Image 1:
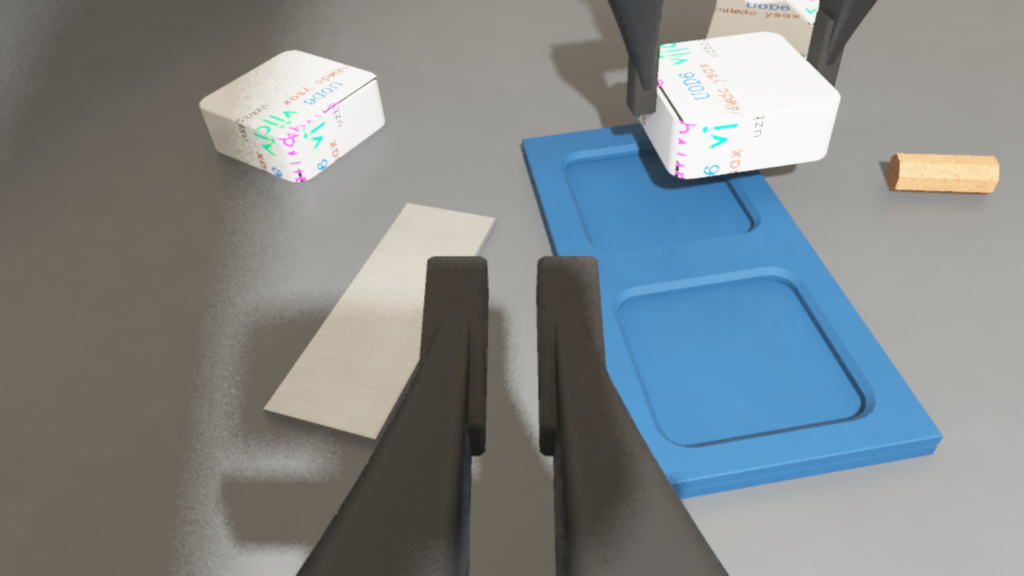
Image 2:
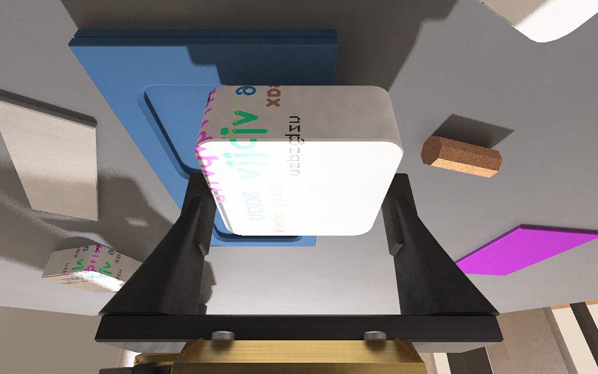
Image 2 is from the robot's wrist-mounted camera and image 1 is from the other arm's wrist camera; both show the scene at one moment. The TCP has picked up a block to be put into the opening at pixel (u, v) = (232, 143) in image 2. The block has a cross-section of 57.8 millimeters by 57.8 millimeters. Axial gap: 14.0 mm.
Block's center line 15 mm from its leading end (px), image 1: x=729, y=91
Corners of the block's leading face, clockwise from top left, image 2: x=202, y=84, x=395, y=84, x=362, y=190, x=235, y=190
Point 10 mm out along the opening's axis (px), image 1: x=657, y=167
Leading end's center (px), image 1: x=723, y=128
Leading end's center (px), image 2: x=299, y=148
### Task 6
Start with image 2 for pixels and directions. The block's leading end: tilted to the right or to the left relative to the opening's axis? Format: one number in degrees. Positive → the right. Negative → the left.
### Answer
0
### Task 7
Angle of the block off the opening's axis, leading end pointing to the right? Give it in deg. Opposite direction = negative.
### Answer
0
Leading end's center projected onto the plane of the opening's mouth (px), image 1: x=718, y=159
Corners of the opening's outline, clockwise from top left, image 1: x=562, y=156, x=704, y=136, x=762, y=226, x=597, y=251
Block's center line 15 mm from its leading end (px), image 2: x=299, y=181
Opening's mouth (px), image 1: x=655, y=189
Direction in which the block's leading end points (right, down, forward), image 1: [0.06, 0.73, 0.68]
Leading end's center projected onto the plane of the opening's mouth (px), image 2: x=298, y=121
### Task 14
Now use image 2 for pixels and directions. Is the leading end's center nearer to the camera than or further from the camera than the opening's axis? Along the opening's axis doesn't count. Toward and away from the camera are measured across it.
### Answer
Nearer
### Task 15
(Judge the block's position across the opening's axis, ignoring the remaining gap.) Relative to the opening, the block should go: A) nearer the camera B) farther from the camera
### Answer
B
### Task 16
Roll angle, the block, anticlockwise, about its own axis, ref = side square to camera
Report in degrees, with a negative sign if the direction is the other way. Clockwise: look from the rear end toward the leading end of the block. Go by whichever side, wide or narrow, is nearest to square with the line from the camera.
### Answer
0
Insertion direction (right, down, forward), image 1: [0.06, 0.72, 0.70]
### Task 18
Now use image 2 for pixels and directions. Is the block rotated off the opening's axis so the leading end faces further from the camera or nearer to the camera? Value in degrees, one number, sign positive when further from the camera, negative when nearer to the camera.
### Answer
1
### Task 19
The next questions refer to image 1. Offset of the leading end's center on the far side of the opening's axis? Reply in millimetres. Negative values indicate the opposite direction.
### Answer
23.2
